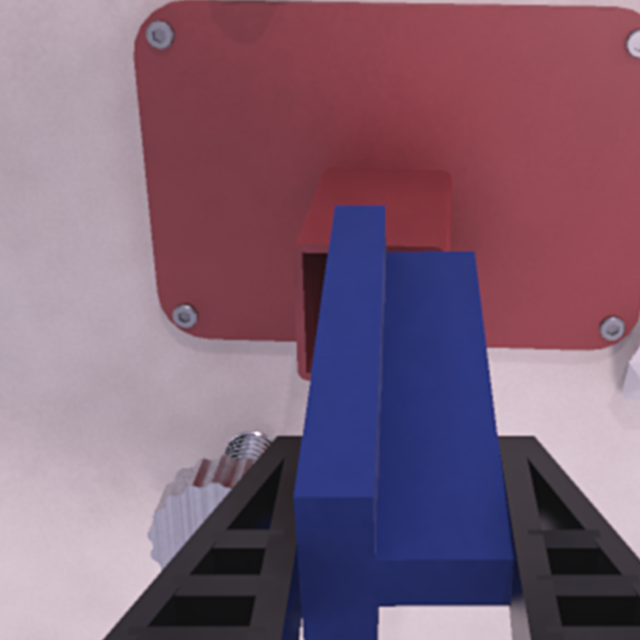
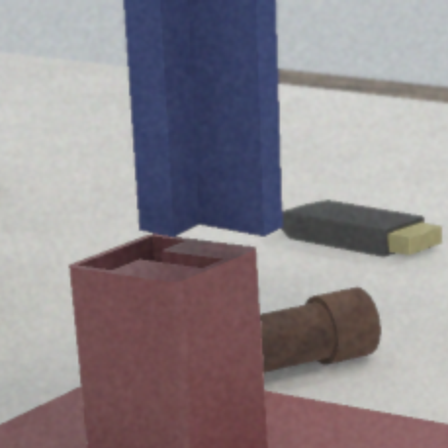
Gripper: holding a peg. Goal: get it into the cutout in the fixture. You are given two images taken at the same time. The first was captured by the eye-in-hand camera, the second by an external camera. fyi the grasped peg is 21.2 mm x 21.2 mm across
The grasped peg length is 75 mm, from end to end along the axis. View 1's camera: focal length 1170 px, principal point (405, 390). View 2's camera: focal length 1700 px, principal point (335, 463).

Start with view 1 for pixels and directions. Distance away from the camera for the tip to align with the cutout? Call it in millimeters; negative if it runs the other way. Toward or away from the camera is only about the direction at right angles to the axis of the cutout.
11
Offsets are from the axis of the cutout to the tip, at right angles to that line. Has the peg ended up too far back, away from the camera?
No
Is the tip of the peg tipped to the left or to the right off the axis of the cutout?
left
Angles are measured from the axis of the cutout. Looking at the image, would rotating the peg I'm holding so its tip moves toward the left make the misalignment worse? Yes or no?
Yes
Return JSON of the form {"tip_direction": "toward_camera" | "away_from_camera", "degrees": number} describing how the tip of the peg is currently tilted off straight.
{"tip_direction": "toward_camera", "degrees": 2.1}
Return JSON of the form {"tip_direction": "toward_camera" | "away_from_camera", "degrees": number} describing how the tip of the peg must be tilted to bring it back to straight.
{"tip_direction": "away_from_camera", "degrees": 2.1}
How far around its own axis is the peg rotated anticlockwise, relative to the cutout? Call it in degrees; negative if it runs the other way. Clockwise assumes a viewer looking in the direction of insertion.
0.7
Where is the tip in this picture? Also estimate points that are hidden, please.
(405, 269)
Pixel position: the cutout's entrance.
(369, 316)
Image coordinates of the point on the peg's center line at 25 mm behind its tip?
(405, 346)
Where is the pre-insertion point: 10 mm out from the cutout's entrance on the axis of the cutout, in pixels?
(364, 342)
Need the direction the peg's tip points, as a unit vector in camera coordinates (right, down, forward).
[0.00, -0.51, 0.86]
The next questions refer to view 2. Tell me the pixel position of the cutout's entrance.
(163, 256)
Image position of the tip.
(223, 223)
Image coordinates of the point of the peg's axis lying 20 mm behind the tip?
(218, 111)
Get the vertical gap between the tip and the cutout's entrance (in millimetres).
4
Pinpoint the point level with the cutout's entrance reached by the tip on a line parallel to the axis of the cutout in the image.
(224, 246)
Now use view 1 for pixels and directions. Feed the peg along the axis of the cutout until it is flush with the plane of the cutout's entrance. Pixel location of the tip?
(407, 259)
